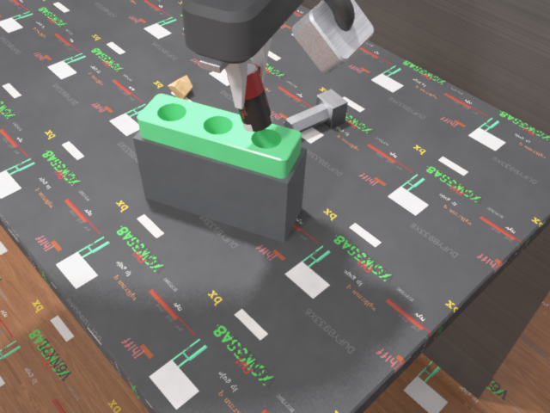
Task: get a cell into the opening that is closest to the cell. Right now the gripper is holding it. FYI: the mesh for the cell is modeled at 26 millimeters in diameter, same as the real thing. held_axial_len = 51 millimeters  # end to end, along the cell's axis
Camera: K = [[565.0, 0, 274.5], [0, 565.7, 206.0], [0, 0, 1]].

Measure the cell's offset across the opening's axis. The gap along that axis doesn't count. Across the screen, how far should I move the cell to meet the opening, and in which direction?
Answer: 7 mm to the right

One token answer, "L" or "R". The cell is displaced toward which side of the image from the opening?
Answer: L

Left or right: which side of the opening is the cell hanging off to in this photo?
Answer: left

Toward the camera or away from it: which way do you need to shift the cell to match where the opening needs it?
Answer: Away

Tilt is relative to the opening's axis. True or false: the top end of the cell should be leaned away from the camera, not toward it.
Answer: False

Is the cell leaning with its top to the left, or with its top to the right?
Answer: Top to the left

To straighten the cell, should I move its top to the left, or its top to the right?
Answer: Top to the right
